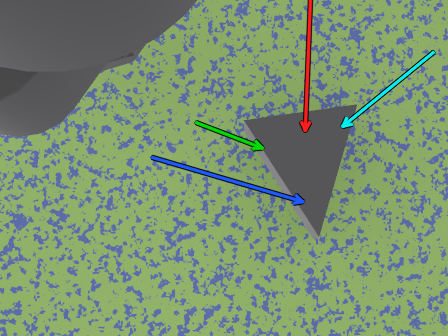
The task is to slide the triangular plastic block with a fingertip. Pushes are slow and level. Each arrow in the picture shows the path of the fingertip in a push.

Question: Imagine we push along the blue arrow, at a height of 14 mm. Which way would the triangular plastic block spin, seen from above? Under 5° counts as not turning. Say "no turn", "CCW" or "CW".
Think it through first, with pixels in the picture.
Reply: The push goes from (152, 157) to (302, 201).
In the picture, it goes mostly right.
The center of mass is at (304, 158).
The push's line passes below the center of mass.
Pushing right, below the center of mass, turns it counterclockwise.
Answer: CCW
